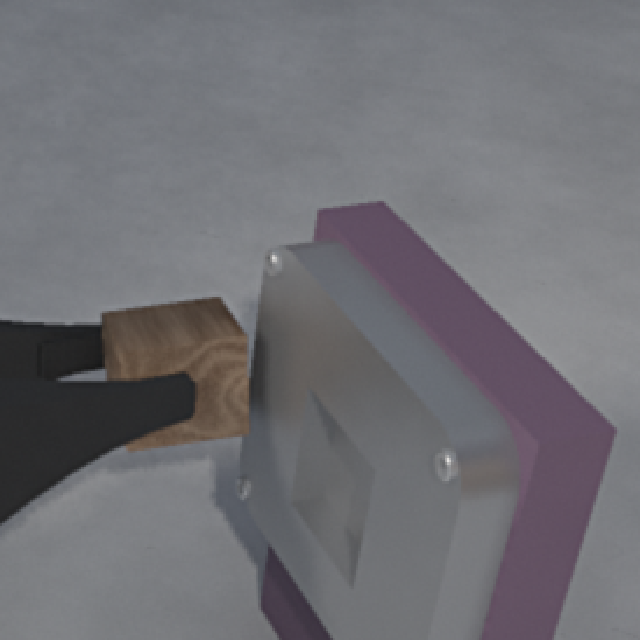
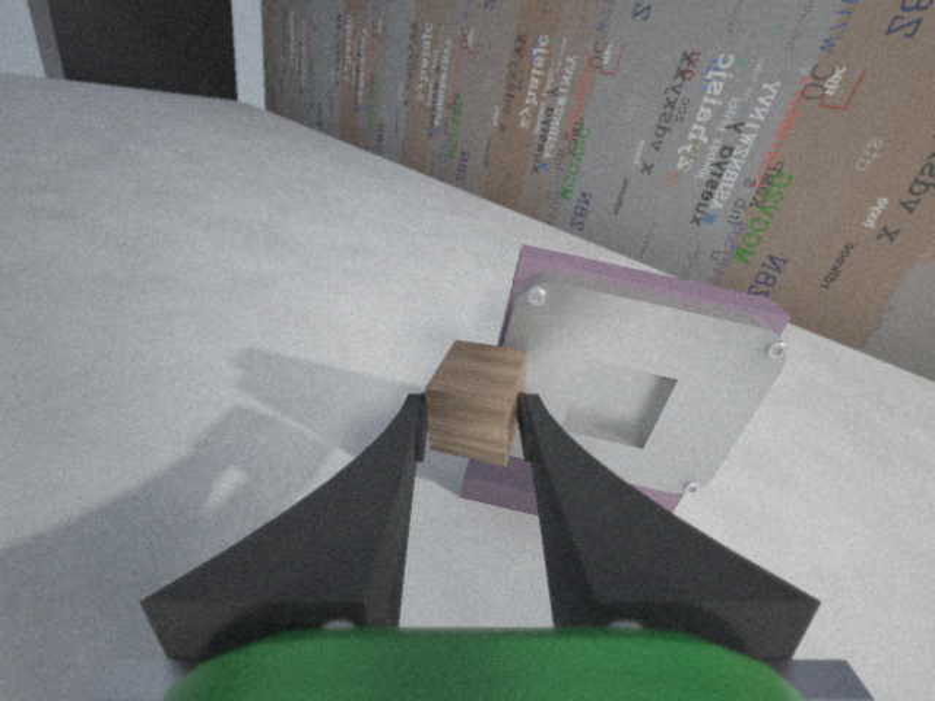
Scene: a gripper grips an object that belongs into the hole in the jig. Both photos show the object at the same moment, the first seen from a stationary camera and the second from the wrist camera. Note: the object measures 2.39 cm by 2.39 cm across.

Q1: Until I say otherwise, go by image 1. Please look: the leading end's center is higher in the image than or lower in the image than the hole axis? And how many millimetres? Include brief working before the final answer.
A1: Leading end at (235, 364), hole at (330, 487)
Gap along the axis ≈ 2.7 mm
Pushed straight in, it lands at (246, 362)
Its miss has a component of 137.0 px toward the top of the picture
Scale that way ≈ 4.65 px/mm
Offset = 137.0 / 4.65 = 29.5 mm
So: 29.5 mm higher

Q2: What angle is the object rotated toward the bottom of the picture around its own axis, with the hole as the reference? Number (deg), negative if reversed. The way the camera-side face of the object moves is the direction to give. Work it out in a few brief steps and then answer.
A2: Across its leading end, its midline runs from (233, 314) to (237, 412)
Matched to the hole, that would run from (236, 319) to (234, 407)
So it's rolled about 11° toward the top of the picture
So: -11

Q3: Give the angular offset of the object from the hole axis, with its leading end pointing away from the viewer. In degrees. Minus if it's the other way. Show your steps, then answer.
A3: If it were straight, the object would be seen about 68° from end-on
It's seen about 78° from end-on
Its rear end leans 78 - 68 = 10° away from the viewer, so its leading end points toward the viewer
So: -10

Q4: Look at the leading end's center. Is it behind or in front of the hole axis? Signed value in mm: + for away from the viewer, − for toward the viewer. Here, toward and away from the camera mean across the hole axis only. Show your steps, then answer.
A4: Image 1: leading end at (235, 364), hole at (330, 487)
Image 2: leading end at (490, 374), hole at (615, 406)
Let g be the gap along the axis, d the offset away from image 1's camera, and s the offset downward in image 1
s ≈ -29.5 mm
In image 1 it looks 15.8 mm out along the axis: 0.91 g + 0.42 d + 0.02 s = 15.8
In image 2 it looks -36.6 mm across the axis (right is positive): -0.99 d + 0.13 s = -36.6
Solving: g = 2.7 mm, d = 33.1 mm
So: 33.1

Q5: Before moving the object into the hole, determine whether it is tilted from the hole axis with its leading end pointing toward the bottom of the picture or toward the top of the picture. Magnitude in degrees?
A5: 1 degree down

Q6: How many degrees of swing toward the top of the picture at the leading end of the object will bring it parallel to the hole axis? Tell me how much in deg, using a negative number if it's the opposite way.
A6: 1

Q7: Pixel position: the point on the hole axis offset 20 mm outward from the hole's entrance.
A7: (241, 504)

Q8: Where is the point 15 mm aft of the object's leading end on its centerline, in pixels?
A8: (170, 373)

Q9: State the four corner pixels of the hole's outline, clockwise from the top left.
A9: (308, 386), (375, 471), (352, 590), (290, 502)

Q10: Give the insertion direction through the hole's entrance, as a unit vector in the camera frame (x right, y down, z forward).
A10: [0.95, -0.17, 0.26]

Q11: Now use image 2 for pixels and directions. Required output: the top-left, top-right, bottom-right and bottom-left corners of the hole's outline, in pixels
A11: (586, 358), (678, 379), (643, 449), (559, 429)

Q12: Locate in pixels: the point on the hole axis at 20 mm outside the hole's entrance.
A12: (625, 444)

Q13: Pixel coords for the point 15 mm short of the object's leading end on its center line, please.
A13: (478, 401)

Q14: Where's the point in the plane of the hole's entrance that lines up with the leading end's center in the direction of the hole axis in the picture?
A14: (491, 370)

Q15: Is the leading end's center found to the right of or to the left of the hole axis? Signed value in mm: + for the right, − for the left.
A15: -41.1

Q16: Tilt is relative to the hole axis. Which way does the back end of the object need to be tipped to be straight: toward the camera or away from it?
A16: The back end needs to be tipped toward the camera.
